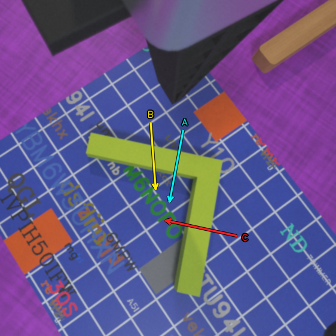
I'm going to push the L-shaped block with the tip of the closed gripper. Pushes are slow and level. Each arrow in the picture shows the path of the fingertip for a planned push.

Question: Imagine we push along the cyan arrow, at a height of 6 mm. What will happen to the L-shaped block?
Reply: It slides along with almost no turn.
